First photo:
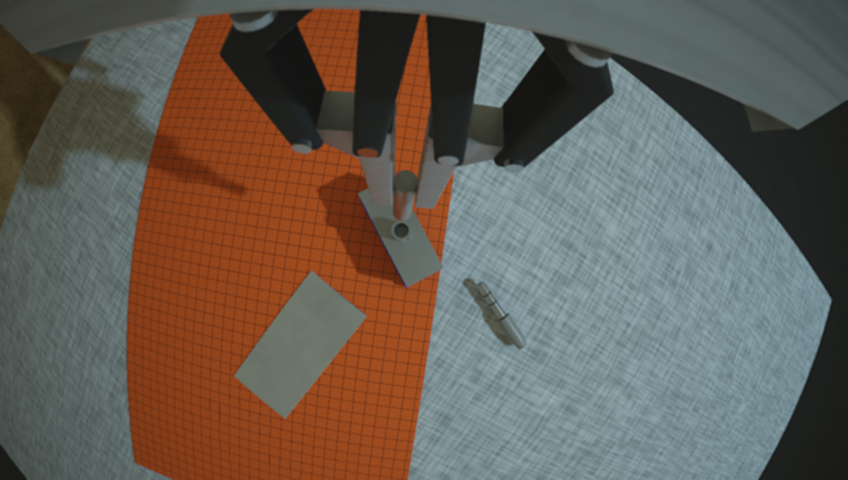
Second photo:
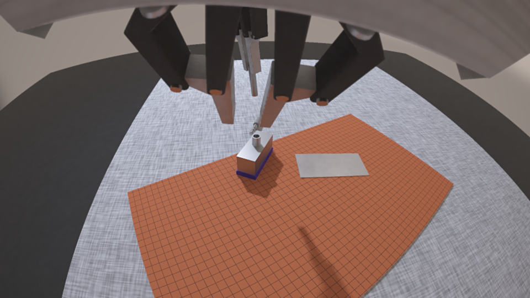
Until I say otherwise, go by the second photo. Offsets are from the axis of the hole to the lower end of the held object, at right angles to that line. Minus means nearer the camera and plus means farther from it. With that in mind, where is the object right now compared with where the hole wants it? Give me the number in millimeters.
-1.4 mm
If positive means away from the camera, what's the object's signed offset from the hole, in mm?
-1.4 mm
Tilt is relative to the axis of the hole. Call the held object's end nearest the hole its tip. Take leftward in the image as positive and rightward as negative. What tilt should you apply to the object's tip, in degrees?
6°
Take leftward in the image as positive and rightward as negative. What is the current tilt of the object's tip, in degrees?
-6°
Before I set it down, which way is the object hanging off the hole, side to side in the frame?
Left
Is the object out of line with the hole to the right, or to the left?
left
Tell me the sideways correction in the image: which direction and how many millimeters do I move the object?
Right, 2.2 mm
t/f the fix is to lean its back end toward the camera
false
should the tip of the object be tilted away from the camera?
no
